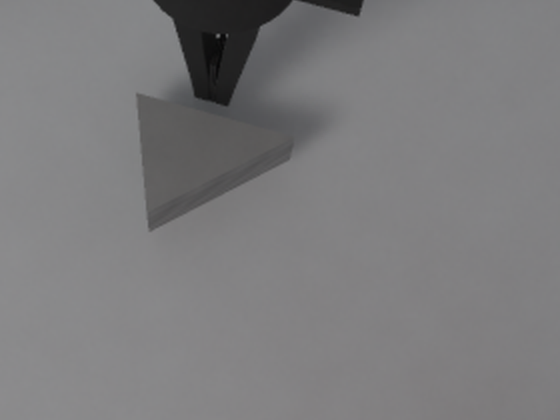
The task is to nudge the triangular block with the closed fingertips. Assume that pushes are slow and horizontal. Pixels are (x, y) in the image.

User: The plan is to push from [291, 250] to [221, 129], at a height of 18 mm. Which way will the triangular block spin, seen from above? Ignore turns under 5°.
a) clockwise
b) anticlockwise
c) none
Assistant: b
